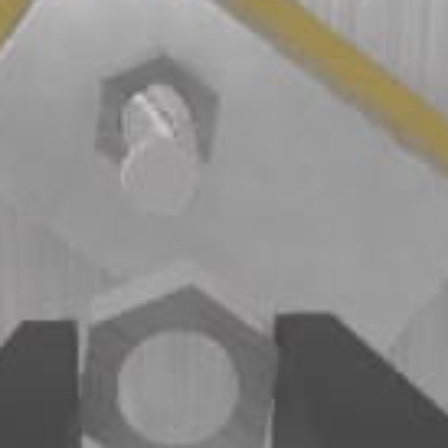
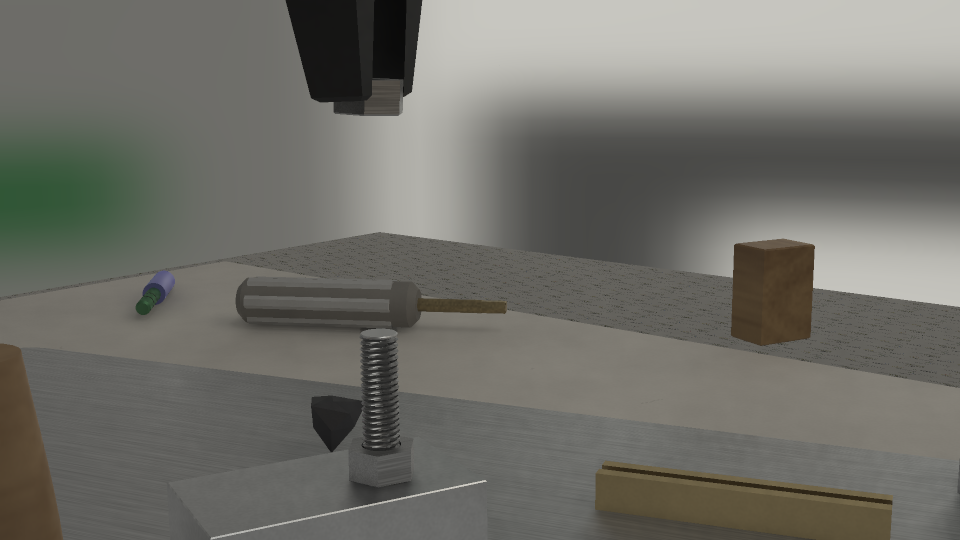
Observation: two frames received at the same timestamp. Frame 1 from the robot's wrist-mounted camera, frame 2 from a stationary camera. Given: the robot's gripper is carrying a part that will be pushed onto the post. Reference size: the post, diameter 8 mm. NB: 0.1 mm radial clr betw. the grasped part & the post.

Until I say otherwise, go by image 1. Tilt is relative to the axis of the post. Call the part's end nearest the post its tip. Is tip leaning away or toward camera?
away

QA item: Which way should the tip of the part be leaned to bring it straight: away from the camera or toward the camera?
The tip should be leaned 2° toward the camera.

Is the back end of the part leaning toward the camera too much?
Yes

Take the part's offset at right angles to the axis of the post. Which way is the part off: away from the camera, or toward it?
away
